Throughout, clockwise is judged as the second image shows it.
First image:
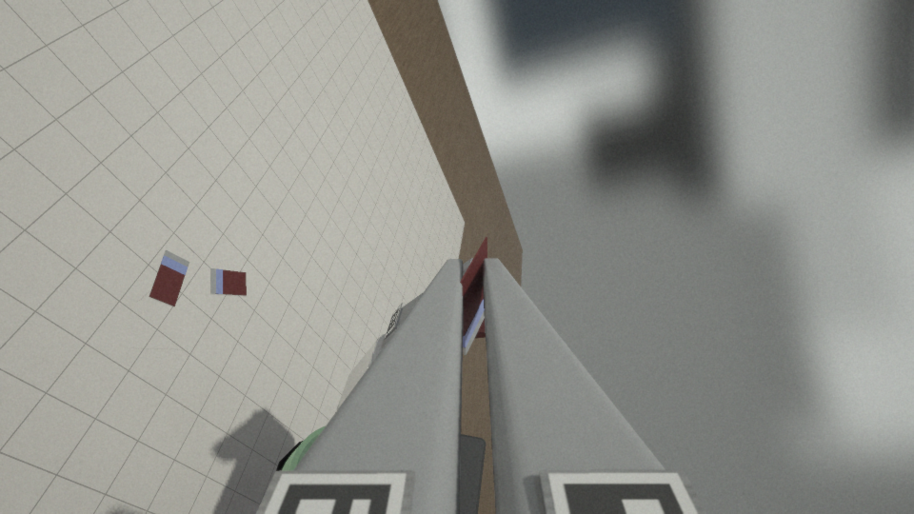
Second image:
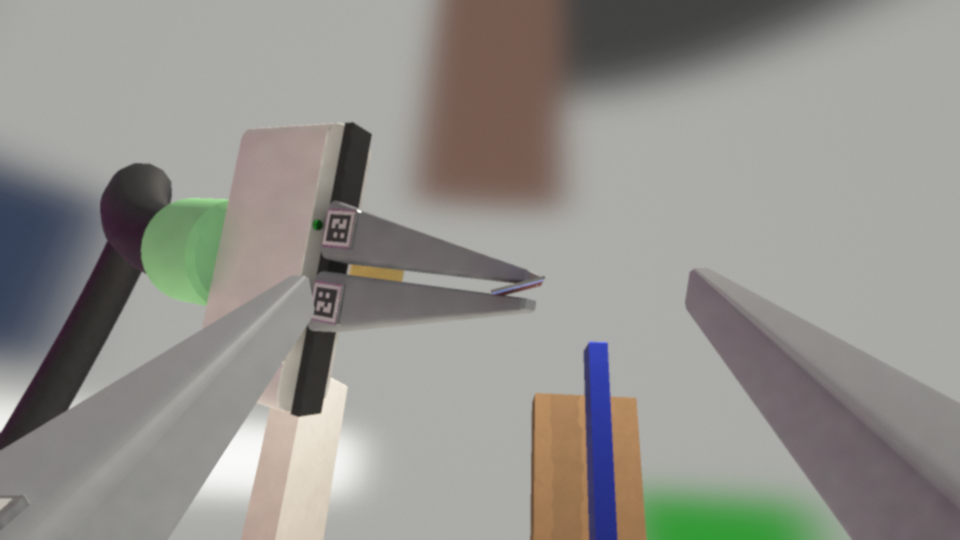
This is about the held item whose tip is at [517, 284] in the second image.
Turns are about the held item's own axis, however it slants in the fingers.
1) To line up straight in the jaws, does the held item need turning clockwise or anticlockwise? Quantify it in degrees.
clockwise, 23°

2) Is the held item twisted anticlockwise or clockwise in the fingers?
anticlockwise
